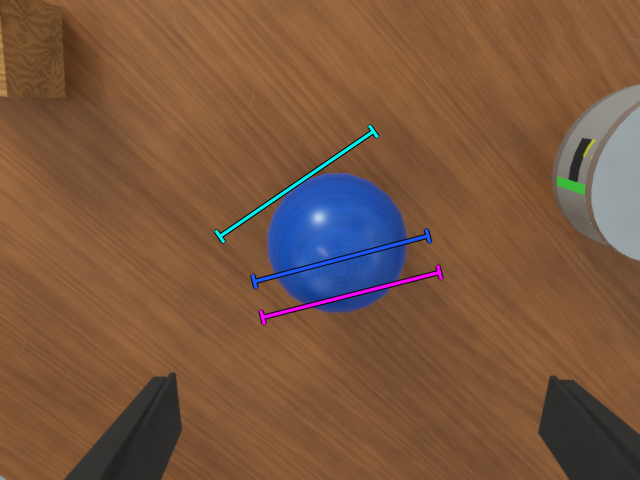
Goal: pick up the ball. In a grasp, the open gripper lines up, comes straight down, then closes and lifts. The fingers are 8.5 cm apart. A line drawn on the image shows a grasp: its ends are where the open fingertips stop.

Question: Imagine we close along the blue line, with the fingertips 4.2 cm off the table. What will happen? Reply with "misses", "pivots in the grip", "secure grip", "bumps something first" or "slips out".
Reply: secure grip
